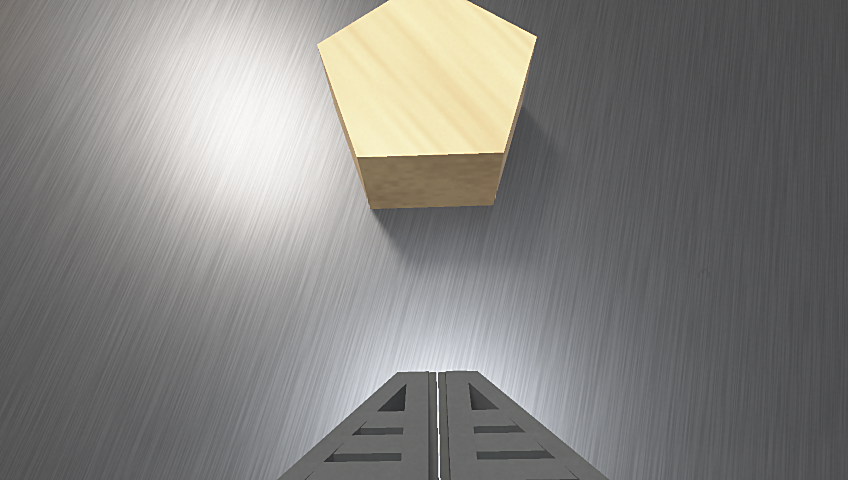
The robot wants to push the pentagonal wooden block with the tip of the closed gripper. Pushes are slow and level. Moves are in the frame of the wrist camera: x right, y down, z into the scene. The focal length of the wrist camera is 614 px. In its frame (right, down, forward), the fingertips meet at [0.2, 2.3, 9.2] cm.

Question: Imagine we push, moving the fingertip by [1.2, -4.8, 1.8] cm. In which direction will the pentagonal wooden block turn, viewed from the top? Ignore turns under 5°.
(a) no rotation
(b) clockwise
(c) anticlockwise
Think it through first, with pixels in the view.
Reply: The push goes from [437, 395] to [503, 103].
In the view, it goes mostly up.
The center of mass is at [428, 104]. Projected to the push's height, it's at [428, 89].
The push's line passes right of the center of mass.
Pushing up, right of the center of mass, turns it counterclockwise.
Answer: c
